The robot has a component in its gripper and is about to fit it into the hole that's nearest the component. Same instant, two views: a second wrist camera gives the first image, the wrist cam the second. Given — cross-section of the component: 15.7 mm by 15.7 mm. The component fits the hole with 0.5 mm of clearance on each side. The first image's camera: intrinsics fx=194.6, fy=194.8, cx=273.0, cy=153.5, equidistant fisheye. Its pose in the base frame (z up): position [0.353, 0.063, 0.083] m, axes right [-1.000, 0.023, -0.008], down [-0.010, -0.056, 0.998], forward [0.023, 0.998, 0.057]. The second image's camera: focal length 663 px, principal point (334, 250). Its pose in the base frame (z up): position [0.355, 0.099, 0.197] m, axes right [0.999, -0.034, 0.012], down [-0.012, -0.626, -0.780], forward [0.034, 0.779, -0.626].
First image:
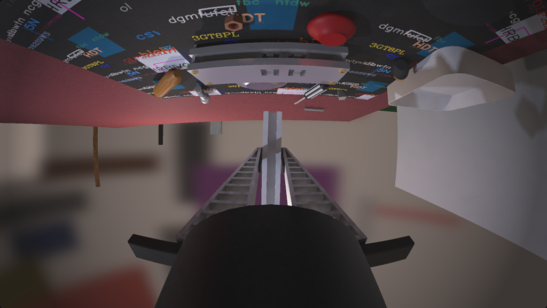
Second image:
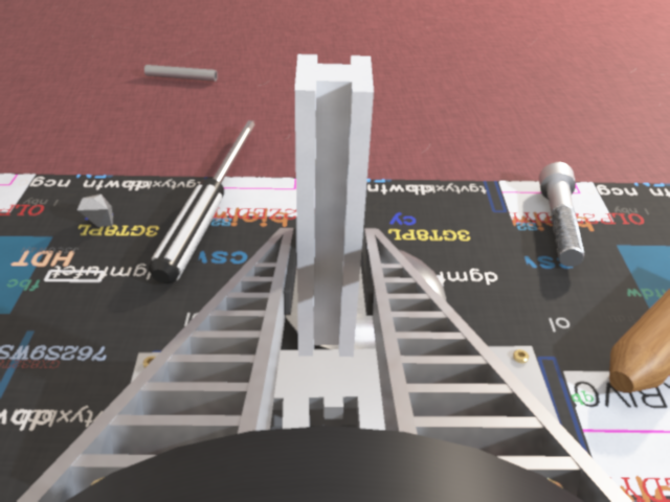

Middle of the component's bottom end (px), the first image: (272, 113)
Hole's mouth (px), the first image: (270, 72)
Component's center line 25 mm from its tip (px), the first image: (272, 141)
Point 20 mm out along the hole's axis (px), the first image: (269, 93)
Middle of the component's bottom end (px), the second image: (326, 335)
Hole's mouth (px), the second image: (334, 417)
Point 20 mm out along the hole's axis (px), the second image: (334, 376)
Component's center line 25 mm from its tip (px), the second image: (328, 273)
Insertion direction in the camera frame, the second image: [-0.01, 0.78, 0.63]
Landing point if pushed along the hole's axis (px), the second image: (325, 417)
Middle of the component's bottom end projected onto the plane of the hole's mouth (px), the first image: (273, 72)

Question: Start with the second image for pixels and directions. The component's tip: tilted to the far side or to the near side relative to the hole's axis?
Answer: Far side

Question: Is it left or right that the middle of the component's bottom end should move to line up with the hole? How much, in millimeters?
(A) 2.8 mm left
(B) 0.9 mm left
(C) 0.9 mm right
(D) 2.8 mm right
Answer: D

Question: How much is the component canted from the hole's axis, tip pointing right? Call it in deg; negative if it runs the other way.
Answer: -1.0

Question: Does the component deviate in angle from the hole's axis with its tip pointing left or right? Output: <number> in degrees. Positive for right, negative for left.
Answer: -1.0

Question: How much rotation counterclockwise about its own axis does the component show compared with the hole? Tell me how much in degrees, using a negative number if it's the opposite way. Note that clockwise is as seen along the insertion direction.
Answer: -1.8

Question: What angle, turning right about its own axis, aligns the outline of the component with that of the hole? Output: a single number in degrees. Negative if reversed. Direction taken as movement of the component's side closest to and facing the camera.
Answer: +1.8
